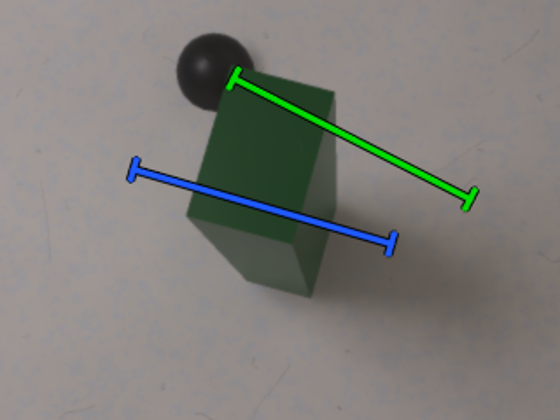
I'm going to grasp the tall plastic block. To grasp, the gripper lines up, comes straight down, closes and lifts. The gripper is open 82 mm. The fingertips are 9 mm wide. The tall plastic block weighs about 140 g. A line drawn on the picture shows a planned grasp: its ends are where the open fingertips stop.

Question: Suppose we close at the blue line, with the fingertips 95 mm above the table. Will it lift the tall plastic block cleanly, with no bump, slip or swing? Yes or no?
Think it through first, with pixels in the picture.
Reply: Open fingertips: (133, 169) and (391, 243)
Way in: clear.
The fingers overlap it by 35 mm from their tips.
Width at the pads: 28 mm
Once gripped, the pads press on it head-on.
Weight: about 140 g
Center of mass: (280, 209), 7 mm horizontally from the middle of where it's gripped
The pads can hold that.
Answer: Yes
